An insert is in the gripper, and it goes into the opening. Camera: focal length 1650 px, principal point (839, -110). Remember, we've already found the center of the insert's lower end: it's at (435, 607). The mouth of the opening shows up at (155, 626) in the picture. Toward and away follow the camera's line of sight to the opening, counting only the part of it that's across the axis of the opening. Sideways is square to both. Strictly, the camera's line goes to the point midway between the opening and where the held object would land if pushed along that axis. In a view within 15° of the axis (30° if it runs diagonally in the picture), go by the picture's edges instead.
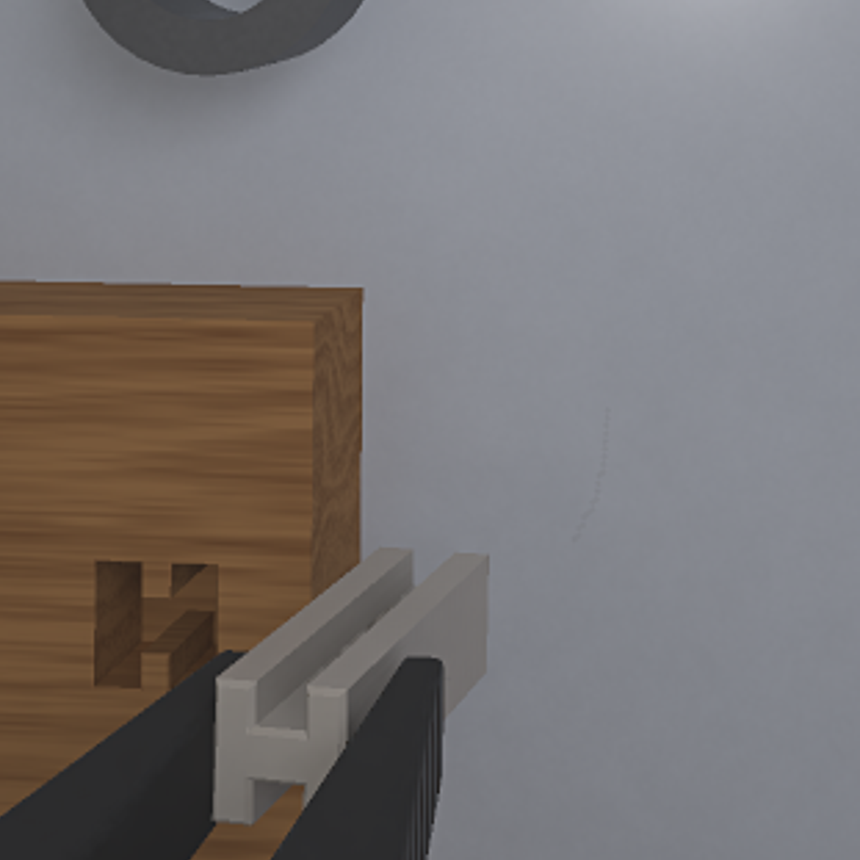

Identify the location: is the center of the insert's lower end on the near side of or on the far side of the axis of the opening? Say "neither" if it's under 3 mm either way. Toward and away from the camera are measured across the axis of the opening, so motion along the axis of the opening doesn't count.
near side
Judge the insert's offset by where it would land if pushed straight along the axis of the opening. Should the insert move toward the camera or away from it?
away
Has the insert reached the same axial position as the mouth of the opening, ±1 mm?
yes
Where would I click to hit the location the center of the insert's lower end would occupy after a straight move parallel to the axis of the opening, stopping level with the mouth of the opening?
(437, 603)
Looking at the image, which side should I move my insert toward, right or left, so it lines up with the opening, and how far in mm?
Left, 16.3 mm
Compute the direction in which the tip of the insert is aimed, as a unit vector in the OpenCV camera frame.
[0.16, 0.05, 0.99]
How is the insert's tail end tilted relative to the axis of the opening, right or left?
left
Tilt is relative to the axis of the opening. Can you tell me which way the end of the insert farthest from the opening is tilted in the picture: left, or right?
Left
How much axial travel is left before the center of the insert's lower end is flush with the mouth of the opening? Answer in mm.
0.8 mm
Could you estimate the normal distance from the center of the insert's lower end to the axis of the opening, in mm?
24.2 mm
